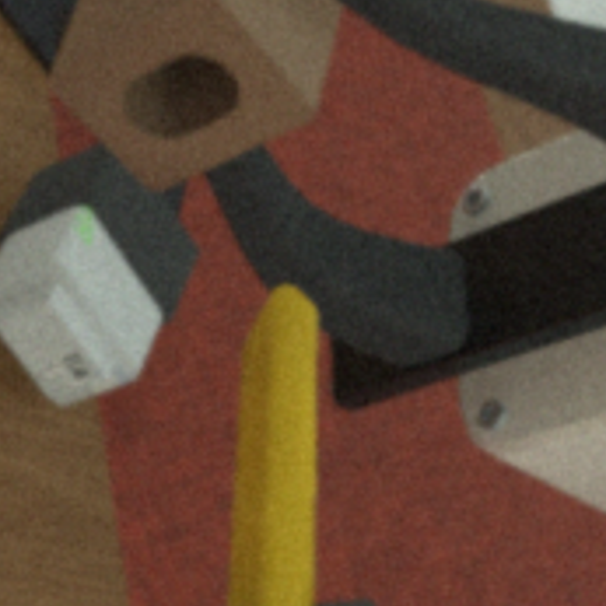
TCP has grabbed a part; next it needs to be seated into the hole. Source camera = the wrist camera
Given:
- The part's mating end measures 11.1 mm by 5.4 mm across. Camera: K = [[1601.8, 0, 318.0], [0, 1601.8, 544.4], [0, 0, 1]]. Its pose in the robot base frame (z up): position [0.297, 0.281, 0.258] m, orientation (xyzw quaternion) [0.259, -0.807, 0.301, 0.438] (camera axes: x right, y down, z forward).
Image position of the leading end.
(280, 308)

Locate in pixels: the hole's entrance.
(180, 98)

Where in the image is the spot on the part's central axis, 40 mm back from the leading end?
(269, 598)

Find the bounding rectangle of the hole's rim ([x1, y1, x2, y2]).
[121, 54, 239, 139]

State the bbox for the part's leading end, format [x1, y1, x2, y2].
[258, 285, 302, 331]

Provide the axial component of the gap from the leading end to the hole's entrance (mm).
15.4 mm

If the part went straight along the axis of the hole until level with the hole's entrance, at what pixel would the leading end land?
(304, 207)

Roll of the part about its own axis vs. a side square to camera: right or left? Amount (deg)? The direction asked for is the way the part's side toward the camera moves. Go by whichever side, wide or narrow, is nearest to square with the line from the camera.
right, 22.9°

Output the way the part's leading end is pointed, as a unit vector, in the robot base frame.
[0.14, -0.99, -0.09]

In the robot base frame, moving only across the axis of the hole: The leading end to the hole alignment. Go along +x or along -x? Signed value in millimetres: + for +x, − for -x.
18.3

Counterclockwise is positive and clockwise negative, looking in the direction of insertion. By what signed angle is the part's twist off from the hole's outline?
+28.4°

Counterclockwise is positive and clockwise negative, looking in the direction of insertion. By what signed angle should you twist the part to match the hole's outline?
-28.4°

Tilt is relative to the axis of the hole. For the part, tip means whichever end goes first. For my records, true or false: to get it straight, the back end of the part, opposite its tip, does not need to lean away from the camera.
False

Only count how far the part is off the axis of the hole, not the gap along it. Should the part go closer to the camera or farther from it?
Closer

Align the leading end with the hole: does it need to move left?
yes

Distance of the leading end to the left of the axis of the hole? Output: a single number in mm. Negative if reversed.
-16.2

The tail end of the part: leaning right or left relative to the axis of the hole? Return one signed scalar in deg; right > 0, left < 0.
7.0
